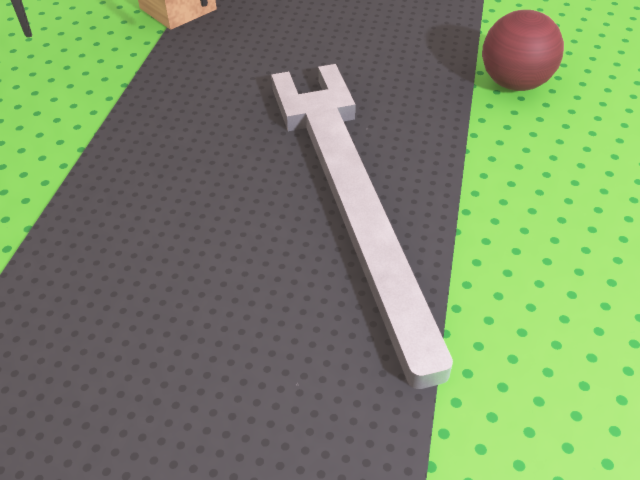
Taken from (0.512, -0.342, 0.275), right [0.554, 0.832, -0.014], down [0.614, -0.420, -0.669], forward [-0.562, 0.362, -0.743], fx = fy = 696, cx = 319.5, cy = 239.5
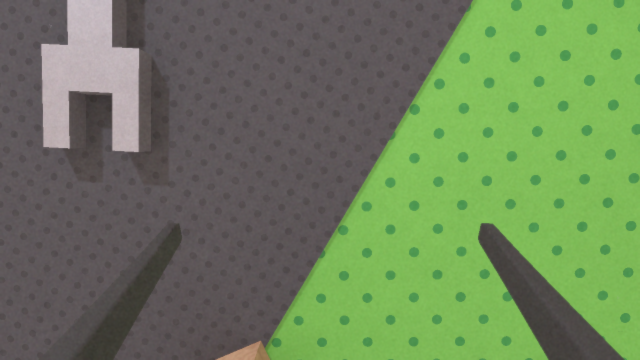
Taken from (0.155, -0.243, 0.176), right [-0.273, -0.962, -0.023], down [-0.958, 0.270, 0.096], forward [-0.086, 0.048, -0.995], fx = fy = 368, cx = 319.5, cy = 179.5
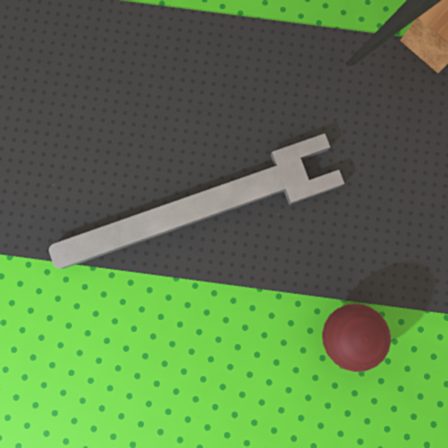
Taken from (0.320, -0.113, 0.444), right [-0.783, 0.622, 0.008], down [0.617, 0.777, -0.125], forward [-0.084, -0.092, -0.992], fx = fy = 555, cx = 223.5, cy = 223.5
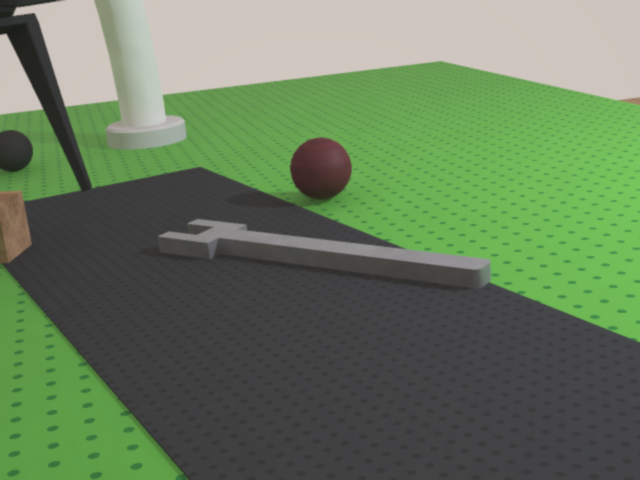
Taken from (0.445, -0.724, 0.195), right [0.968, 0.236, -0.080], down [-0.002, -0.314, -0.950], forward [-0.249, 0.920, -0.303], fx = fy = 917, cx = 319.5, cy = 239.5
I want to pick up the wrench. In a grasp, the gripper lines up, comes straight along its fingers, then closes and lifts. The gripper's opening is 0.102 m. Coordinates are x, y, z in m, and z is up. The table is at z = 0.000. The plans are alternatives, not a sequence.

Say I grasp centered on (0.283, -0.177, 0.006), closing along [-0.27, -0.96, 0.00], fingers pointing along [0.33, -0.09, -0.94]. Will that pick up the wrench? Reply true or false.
true

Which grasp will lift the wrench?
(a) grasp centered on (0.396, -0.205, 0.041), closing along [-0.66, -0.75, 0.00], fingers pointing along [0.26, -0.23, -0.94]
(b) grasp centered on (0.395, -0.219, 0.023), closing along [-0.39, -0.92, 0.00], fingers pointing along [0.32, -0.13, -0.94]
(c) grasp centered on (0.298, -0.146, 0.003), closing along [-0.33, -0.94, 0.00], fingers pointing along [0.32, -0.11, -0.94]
(c)

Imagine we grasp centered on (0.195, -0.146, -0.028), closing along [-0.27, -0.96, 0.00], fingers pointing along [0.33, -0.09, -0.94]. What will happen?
A finger hits the table on the way in.
